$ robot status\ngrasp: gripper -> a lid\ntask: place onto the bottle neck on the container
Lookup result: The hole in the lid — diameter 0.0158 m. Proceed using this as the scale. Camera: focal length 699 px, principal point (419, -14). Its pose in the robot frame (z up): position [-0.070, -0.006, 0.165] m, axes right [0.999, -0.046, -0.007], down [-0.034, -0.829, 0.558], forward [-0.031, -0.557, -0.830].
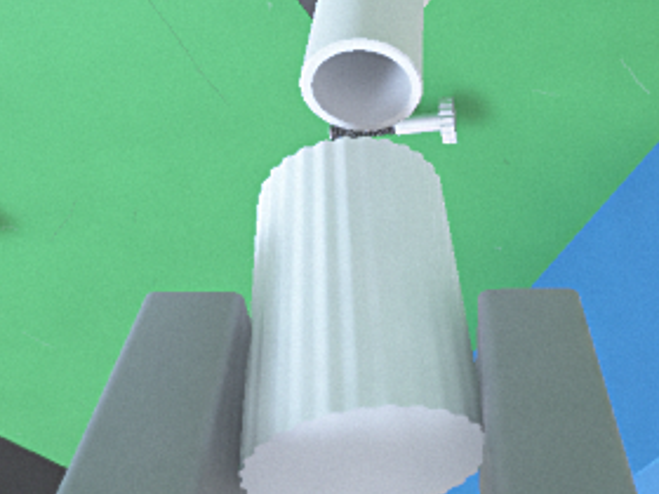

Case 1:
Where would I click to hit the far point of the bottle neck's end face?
(356, 132)
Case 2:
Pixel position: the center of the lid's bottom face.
(351, 199)
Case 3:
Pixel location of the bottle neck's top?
(361, 88)
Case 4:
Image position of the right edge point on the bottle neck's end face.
(422, 94)
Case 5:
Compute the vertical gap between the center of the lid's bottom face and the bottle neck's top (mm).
5.5 mm
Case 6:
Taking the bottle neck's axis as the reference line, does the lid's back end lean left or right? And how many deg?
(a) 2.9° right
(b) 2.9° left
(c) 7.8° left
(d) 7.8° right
d
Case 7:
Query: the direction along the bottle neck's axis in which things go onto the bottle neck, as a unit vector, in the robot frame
[0.00, 0.00, -1.00]
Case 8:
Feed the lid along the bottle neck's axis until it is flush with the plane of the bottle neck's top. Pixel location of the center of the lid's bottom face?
(355, 163)
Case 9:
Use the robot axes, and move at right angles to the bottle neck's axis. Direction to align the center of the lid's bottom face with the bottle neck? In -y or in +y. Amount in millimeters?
+y, 12.3 mm
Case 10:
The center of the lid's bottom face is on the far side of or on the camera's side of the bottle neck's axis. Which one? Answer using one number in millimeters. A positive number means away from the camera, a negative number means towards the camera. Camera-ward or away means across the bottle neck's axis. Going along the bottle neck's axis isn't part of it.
12.5
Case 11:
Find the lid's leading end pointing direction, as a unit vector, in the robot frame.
[-0.13, 0.03, -0.99]
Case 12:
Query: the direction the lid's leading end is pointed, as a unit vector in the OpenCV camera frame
[-0.13, -0.57, 0.81]
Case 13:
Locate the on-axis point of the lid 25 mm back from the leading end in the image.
(365, 431)
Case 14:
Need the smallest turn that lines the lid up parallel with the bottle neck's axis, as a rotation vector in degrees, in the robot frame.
[-1, -8, 0]
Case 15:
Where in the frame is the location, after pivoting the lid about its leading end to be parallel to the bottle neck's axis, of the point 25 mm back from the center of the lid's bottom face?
(326, 431)
